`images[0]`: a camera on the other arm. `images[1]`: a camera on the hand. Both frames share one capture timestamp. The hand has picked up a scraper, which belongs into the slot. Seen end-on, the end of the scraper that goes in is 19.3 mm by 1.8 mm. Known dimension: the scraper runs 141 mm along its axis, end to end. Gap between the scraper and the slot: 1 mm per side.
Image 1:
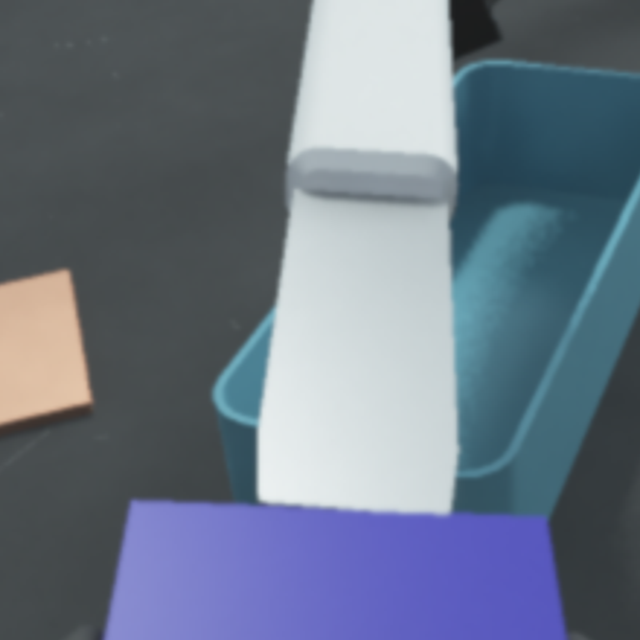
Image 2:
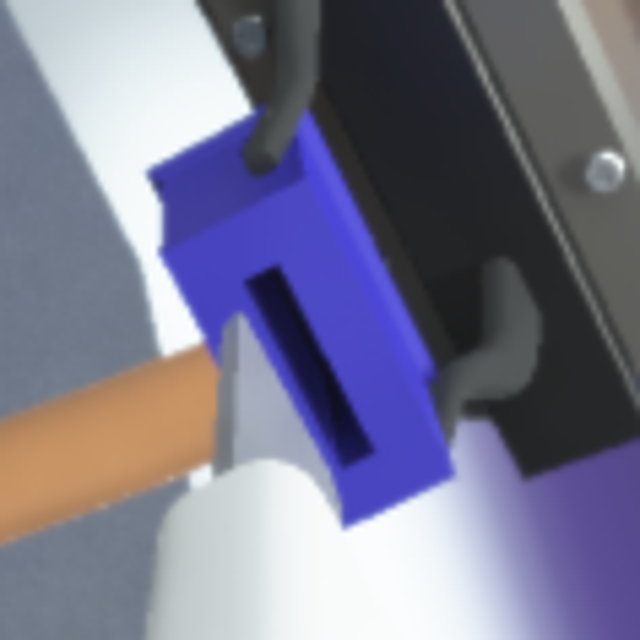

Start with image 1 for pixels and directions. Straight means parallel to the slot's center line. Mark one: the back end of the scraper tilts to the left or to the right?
right
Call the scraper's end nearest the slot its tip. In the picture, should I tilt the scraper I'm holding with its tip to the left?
No
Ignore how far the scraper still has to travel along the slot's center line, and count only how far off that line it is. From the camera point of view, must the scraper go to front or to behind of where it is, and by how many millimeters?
To front, 3 mm
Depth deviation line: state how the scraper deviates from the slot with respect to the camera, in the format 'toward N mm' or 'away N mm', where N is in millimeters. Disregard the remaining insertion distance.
away 3 mm
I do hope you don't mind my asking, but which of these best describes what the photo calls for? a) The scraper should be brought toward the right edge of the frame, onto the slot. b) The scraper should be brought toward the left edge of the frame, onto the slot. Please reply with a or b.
b
